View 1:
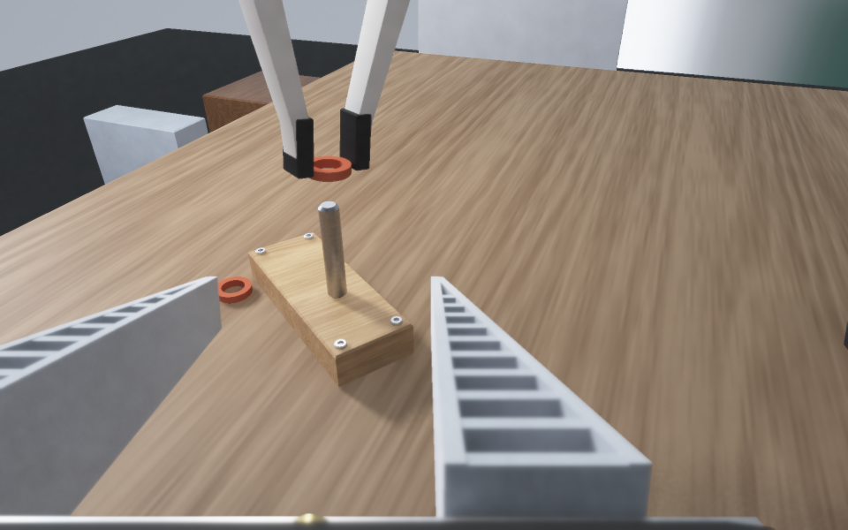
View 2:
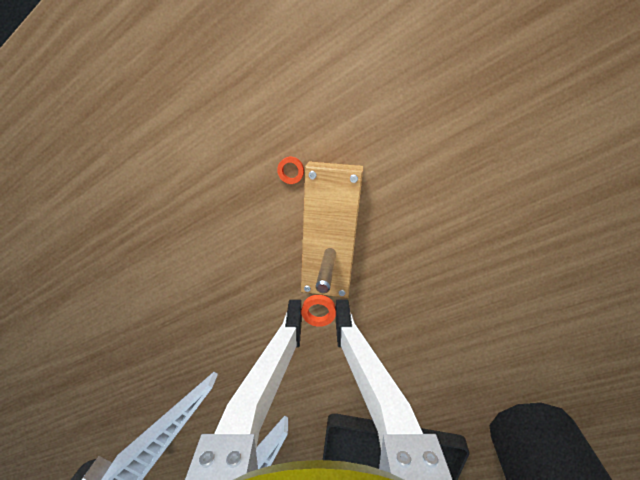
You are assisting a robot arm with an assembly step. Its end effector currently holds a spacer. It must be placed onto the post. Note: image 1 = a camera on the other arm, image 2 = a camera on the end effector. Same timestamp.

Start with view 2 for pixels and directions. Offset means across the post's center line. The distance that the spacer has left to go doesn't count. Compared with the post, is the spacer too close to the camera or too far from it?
Too far
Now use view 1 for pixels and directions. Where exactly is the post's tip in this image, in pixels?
x=328, y=204
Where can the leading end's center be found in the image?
x=328, y=173
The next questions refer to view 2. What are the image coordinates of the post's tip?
x=322, y=288
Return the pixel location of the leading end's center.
x=318, y=308
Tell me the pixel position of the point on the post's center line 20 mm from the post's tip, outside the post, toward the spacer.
x=318, y=308
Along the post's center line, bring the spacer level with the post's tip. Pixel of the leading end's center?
x=322, y=292
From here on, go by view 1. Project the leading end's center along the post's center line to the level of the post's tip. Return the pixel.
x=331, y=207
